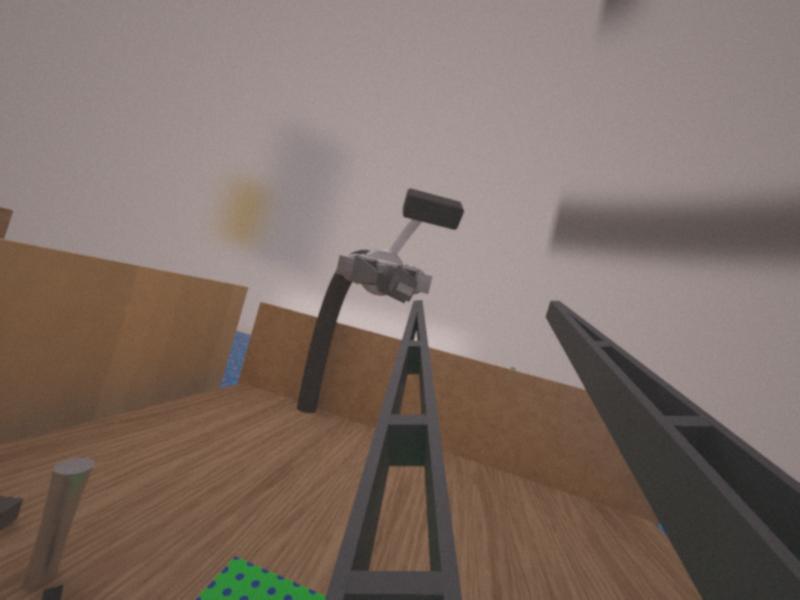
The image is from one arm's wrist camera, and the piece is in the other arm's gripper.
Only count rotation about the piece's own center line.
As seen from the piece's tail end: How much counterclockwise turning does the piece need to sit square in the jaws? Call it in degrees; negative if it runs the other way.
-13

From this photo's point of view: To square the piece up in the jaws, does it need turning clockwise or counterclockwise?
counterclockwise

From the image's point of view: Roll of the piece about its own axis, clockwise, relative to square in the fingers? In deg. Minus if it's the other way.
13
